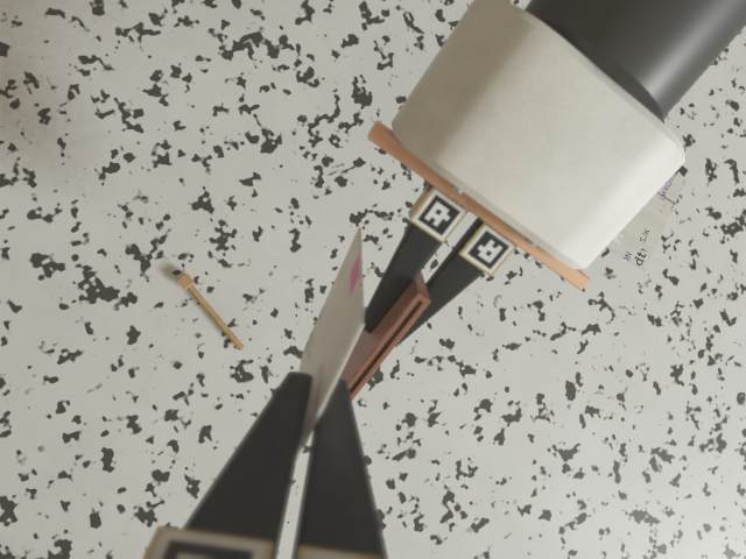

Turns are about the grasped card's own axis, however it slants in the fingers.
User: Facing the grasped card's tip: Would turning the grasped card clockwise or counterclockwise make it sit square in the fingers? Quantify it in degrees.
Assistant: 13° clockwise
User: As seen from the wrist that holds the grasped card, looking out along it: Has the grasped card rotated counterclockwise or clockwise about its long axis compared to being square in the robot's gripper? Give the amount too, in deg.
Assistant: 13° clockwise
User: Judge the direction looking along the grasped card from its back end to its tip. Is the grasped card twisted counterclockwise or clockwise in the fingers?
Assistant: clockwise
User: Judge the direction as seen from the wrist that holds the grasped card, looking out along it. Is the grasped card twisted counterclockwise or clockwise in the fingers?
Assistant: clockwise
